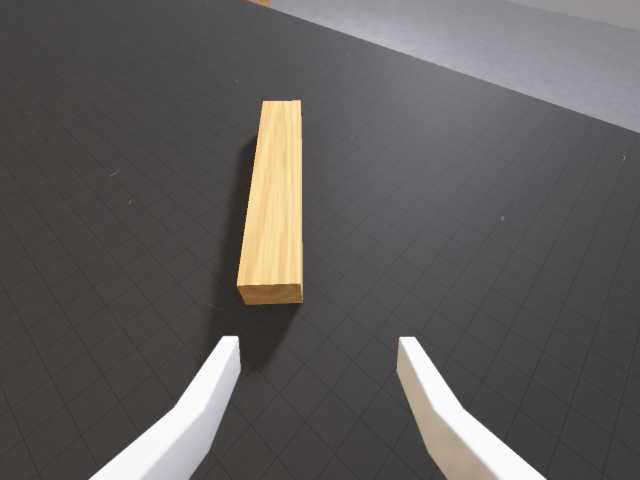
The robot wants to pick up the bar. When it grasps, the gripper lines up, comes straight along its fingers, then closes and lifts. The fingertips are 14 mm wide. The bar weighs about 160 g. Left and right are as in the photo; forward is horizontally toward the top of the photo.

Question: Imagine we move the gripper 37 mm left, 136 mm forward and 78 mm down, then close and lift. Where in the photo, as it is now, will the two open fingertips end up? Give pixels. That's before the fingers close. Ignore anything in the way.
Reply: [242, 210] and [307, 211]

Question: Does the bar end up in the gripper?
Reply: Yes.
